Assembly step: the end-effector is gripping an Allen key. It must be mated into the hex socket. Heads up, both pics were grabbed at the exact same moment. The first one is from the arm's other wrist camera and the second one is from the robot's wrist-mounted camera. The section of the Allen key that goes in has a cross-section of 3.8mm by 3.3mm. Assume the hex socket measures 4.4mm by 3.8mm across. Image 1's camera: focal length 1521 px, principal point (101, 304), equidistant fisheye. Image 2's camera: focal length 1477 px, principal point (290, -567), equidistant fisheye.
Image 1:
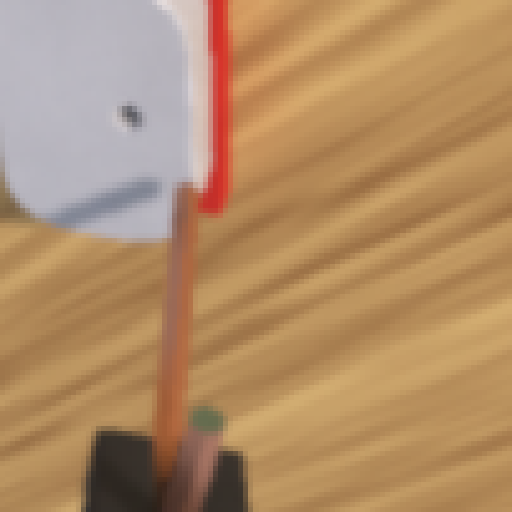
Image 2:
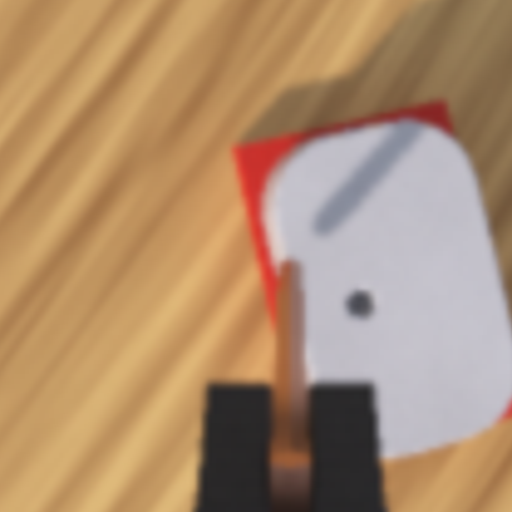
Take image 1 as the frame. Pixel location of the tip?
(186, 192)

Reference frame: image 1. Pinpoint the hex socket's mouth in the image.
(128, 118)

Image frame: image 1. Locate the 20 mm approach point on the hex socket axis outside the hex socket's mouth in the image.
(83, 221)

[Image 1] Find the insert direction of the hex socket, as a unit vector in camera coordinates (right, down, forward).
[0.29, -0.72, 0.63]

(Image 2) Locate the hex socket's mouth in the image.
(361, 303)

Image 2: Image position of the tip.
(290, 269)

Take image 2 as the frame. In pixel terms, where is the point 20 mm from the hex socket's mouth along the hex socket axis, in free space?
(398, 316)

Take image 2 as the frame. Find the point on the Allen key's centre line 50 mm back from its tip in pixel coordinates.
(290, 399)

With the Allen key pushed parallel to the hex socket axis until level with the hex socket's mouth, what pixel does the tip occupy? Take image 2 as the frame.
(284, 267)

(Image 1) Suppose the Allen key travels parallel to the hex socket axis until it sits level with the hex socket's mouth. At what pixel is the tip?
(194, 170)

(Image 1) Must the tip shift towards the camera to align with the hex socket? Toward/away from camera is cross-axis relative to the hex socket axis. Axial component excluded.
Yes

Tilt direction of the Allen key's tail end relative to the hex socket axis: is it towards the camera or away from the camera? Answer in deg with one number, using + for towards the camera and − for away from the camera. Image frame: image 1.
13.1

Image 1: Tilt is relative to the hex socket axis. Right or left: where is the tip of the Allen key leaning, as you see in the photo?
left

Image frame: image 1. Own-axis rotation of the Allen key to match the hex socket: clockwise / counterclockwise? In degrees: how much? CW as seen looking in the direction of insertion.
Unclear from this view: probably between 16.0° clockwise and 28.0° counterclockwise. A closer look or another angle would help.

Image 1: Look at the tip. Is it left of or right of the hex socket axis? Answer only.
Right

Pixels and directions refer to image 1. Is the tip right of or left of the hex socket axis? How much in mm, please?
Right, 10.9 mm

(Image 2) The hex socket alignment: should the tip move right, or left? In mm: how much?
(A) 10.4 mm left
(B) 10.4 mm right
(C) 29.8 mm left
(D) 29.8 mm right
B

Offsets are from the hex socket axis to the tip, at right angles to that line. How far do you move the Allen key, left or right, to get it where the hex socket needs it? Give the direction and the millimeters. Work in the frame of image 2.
10.4 mm right
